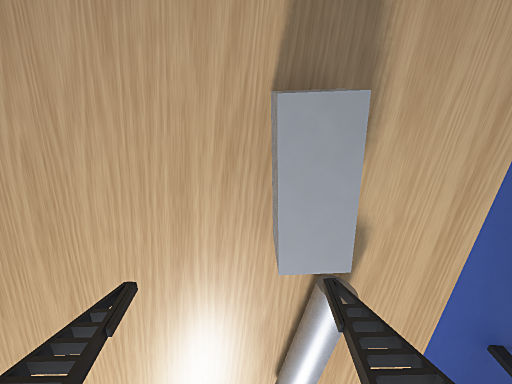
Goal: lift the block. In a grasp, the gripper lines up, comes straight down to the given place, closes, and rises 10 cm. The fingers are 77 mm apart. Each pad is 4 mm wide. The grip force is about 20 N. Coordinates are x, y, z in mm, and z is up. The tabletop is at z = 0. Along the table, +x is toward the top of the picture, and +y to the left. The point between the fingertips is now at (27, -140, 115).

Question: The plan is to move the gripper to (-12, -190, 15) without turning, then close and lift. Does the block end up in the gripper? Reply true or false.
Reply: true

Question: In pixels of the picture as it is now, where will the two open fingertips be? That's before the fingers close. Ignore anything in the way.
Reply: (254, 238) and (348, 237)
